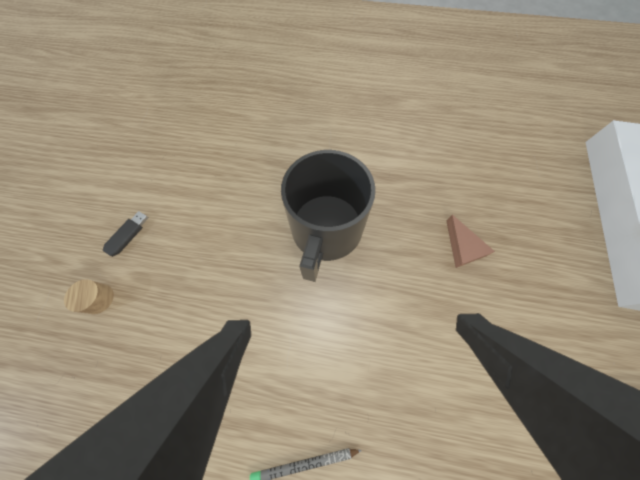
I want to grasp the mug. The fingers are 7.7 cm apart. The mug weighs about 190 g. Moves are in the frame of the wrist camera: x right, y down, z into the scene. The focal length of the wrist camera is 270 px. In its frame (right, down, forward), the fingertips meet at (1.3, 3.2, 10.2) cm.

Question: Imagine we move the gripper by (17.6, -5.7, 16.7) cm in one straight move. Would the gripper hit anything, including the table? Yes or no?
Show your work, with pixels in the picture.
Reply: Path of the gripper's tip: (353, 325) to (508, 214)
Height above the table: 15.9 cm to 2.2 cm
Nothing is in the way.
Answer: No
